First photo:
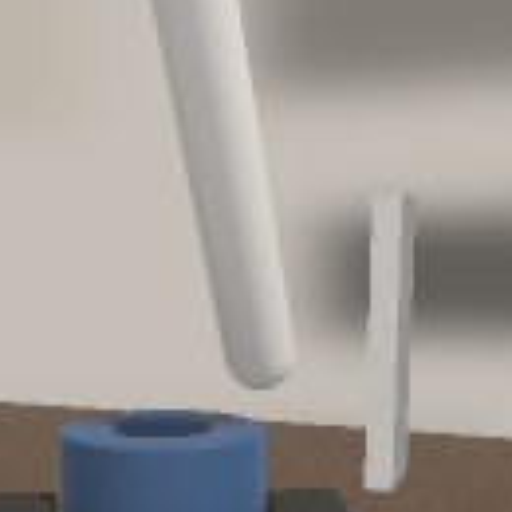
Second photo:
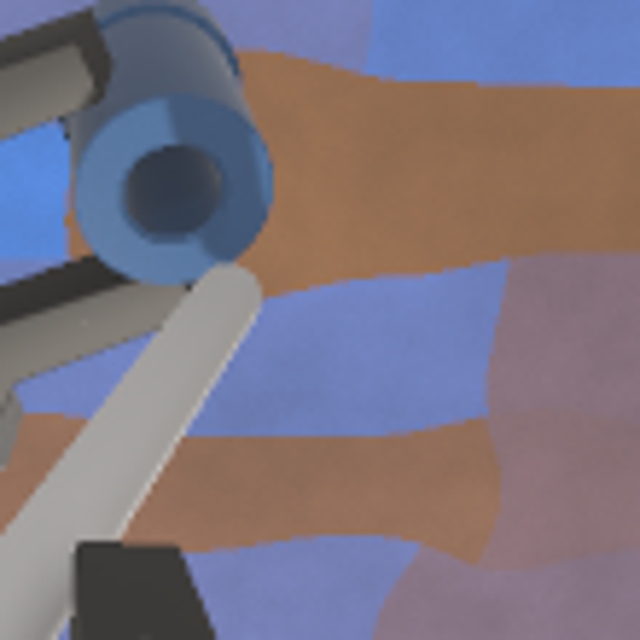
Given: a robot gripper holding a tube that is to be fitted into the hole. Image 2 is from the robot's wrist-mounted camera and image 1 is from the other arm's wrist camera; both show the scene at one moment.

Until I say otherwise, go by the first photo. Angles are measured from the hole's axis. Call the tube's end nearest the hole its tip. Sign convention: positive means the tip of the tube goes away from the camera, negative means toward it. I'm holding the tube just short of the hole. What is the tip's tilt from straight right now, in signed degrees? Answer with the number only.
19

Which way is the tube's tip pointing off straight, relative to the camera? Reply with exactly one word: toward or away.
away

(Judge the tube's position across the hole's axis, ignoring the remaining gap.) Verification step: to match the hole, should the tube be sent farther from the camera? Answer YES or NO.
NO

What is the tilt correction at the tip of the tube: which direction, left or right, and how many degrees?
Left, 11°

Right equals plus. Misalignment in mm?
13.0 mm

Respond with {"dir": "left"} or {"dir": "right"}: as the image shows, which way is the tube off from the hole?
{"dir": "right"}

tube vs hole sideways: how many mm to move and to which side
13.0 mm, left
